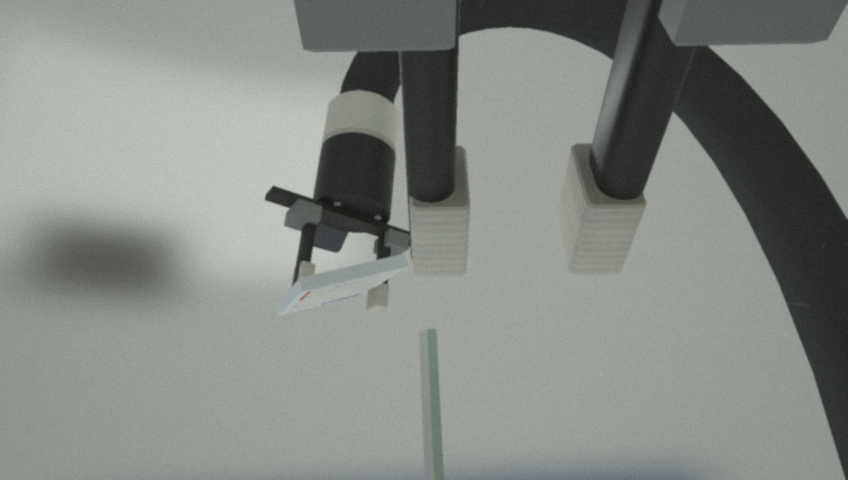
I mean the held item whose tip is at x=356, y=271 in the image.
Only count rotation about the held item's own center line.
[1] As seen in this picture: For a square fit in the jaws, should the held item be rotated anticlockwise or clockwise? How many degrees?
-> clockwise, 26 degrees
